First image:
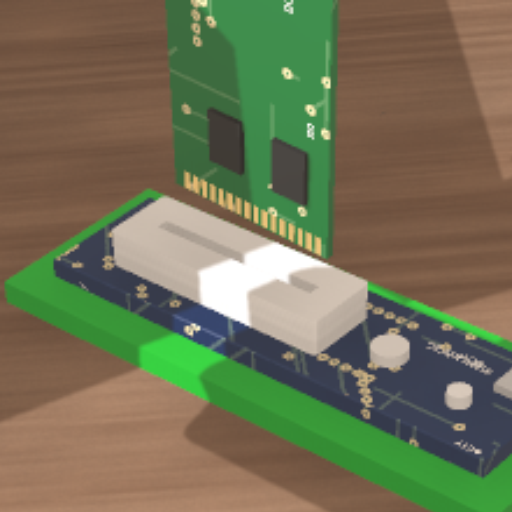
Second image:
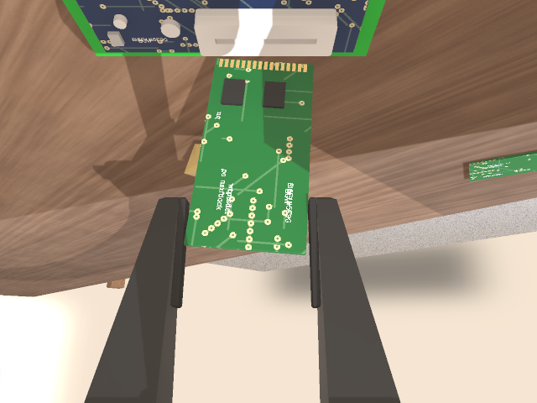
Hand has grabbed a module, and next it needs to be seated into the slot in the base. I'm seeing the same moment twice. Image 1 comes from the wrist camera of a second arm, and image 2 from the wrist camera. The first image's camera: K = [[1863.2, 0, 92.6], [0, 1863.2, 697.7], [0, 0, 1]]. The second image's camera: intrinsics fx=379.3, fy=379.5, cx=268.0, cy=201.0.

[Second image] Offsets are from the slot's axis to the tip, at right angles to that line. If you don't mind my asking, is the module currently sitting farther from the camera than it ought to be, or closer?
farther
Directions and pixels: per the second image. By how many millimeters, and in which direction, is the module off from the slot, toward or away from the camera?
4 mm away from the camera
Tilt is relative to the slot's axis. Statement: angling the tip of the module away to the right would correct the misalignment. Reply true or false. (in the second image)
false
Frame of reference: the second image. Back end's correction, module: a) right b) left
a
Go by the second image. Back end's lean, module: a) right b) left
b
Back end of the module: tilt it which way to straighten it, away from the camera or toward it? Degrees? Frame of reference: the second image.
Away from the camera, 5°
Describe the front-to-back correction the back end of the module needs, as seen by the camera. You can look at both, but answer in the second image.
Leaning away from the camera
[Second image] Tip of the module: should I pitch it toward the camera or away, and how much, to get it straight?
Toward, 5°
